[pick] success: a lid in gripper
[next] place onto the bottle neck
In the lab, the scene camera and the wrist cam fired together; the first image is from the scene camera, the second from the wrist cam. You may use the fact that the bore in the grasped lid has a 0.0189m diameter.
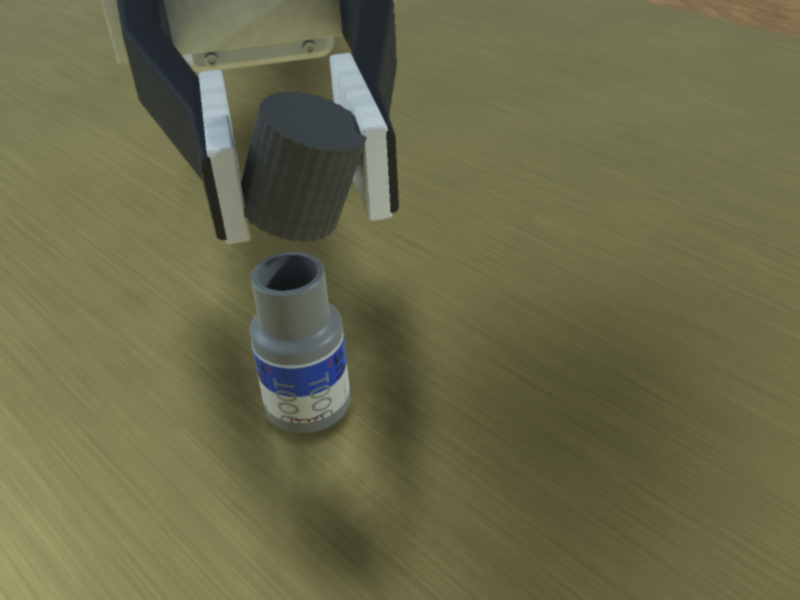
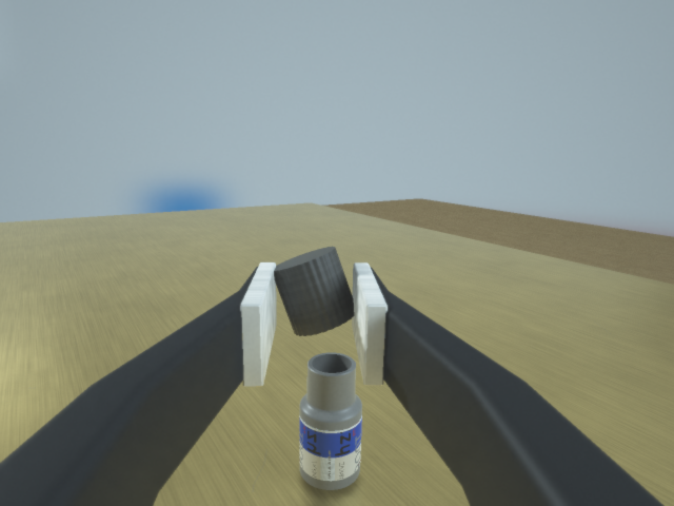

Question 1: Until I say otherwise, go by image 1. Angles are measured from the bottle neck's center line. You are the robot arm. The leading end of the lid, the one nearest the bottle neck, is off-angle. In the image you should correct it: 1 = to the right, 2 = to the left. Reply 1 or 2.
1

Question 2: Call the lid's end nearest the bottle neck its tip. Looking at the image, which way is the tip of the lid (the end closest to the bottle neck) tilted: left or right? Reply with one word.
left

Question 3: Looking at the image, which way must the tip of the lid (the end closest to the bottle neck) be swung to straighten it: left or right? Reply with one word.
right

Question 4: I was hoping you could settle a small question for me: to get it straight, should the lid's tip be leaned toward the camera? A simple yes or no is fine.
Yes

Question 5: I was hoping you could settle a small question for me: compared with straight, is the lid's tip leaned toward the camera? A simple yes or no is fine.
No

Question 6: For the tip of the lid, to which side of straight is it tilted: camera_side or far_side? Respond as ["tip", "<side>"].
["tip", "far_side"]

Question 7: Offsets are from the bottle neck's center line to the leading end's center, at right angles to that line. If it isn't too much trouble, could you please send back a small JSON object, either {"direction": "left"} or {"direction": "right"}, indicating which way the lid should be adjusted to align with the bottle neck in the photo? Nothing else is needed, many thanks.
{"direction": "left"}

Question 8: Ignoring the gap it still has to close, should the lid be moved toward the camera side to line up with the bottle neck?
Yes

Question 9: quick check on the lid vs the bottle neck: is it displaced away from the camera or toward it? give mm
away from the camera, 1.1 mm
